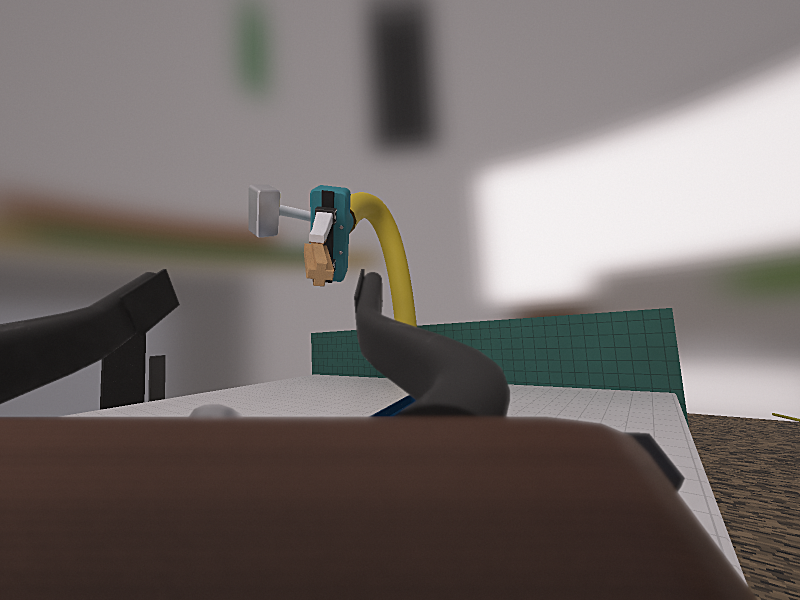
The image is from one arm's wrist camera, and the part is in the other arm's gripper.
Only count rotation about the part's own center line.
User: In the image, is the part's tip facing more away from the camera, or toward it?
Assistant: toward

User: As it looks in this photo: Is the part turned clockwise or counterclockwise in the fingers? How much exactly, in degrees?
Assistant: 6° clockwise

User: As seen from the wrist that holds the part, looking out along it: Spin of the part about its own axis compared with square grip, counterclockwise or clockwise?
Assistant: counterclockwise
